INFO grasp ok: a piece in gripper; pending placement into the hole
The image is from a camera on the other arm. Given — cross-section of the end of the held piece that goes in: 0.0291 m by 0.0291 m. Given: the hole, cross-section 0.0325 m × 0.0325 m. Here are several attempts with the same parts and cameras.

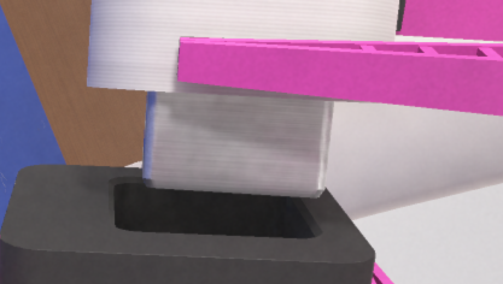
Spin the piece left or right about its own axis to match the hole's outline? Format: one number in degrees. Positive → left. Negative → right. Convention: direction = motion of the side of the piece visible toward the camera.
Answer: -3

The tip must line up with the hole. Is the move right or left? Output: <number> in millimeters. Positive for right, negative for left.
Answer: -3

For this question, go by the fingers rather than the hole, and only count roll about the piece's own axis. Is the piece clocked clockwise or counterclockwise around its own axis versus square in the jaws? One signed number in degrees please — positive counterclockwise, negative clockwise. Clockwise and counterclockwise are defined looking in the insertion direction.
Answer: 0

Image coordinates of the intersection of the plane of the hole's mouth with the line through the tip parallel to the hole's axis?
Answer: (224, 205)

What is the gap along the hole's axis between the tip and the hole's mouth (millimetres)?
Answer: 4

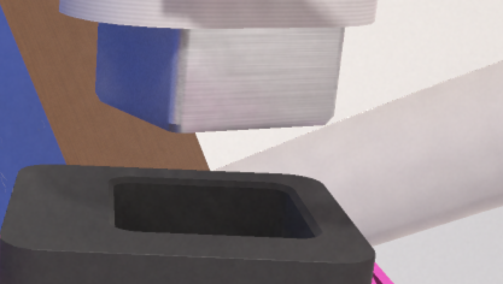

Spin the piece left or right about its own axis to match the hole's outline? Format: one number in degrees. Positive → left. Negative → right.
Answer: 24

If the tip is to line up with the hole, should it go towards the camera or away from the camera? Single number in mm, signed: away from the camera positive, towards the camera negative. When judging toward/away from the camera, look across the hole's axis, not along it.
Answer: 6

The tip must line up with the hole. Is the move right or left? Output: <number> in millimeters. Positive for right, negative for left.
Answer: 1

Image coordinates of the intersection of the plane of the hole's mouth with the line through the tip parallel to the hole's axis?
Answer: (200, 214)

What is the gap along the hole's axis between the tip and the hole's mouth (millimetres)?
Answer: 17

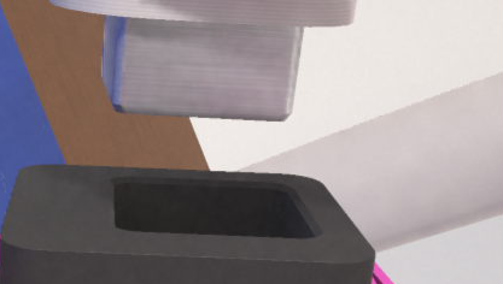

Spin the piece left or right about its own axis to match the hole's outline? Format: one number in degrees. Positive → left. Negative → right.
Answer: 4

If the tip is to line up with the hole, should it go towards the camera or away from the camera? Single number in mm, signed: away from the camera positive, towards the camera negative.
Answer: -4

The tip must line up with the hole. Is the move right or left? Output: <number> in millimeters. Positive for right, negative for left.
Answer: 5

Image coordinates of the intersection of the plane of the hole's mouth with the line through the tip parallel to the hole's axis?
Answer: (182, 197)

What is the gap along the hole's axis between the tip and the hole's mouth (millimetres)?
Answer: 17

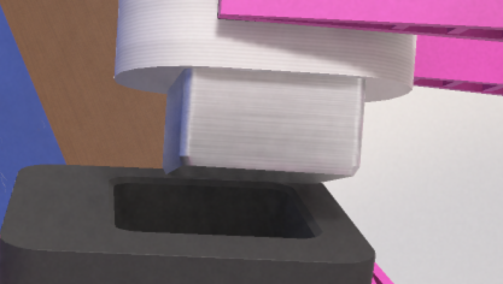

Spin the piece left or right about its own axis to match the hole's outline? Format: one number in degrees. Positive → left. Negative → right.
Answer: 1

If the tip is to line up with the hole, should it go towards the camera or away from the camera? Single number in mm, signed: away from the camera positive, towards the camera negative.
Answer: -2

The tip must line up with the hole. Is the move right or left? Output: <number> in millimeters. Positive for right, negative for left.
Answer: -7

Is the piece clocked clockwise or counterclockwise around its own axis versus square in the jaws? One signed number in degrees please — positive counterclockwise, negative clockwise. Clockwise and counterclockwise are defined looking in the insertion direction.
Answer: 0

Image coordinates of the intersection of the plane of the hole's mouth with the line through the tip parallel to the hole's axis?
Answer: (250, 205)

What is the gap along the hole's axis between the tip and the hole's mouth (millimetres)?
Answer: 5
